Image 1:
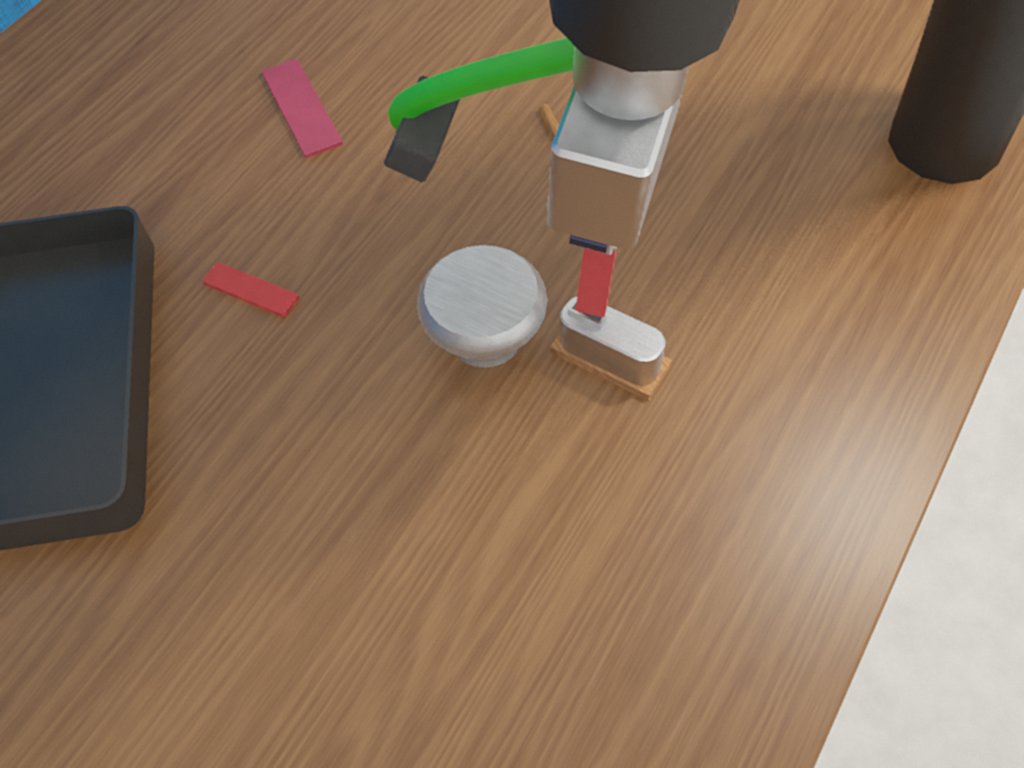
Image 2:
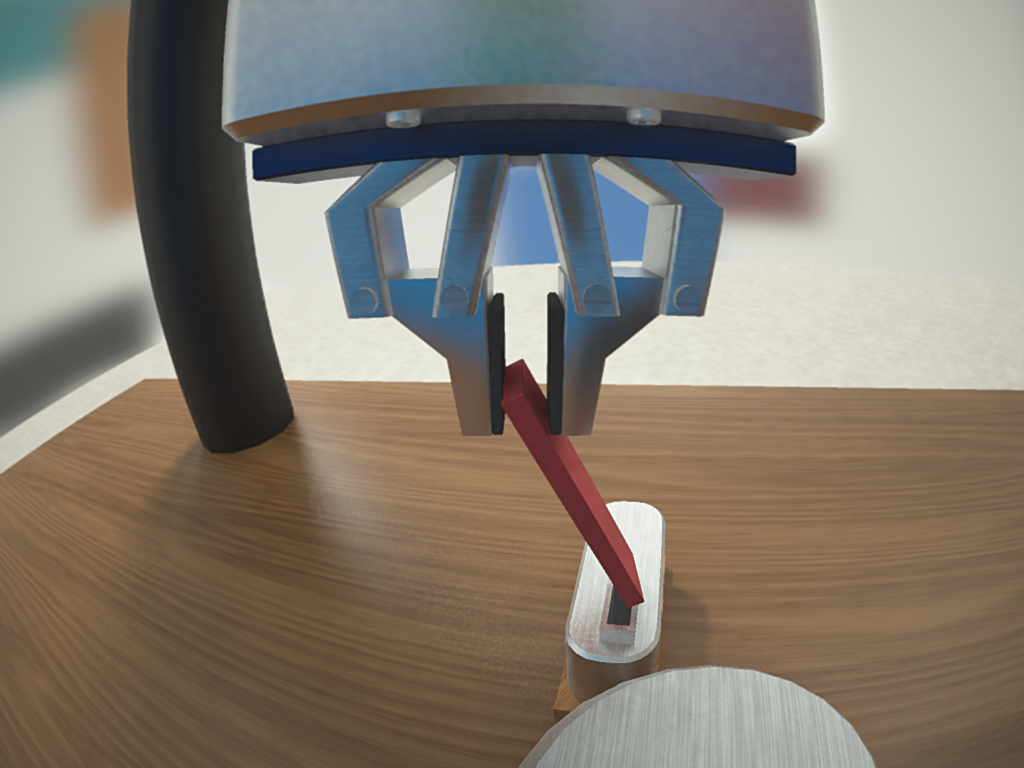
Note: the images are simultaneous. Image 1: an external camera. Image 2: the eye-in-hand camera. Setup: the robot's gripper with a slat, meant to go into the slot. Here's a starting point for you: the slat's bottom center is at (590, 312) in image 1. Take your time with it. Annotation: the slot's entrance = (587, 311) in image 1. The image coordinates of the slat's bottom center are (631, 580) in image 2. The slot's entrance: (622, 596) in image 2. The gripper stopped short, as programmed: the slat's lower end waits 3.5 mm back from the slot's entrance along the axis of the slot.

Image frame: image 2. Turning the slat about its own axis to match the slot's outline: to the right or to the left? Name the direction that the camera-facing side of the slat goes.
Left
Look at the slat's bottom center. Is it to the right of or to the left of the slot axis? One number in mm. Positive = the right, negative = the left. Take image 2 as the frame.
2.0
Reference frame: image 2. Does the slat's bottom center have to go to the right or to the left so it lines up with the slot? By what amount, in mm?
Left, 2.0 mm
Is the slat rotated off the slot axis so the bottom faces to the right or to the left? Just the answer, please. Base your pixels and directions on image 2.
Right
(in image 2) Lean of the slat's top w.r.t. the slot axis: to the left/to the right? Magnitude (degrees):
Left, 22°
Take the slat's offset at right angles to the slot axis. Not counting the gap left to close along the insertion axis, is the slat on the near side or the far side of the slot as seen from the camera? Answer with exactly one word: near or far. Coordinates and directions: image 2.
far
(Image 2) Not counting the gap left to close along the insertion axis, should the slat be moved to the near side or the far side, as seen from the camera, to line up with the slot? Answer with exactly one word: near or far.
near
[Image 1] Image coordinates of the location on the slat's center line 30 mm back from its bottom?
(597, 266)
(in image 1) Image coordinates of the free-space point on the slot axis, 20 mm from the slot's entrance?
(588, 290)
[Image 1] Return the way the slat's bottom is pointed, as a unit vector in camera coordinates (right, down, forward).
[-0.08, 0.79, 0.60]
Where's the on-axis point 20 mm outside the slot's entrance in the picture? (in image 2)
(625, 540)
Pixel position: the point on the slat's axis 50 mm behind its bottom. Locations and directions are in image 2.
(542, 429)
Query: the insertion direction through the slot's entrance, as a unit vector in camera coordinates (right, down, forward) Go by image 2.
[0.11, 0.90, 0.41]
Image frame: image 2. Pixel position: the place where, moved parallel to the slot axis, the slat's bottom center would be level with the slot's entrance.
(630, 589)
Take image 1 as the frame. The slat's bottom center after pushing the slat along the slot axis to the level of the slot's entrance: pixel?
(590, 315)
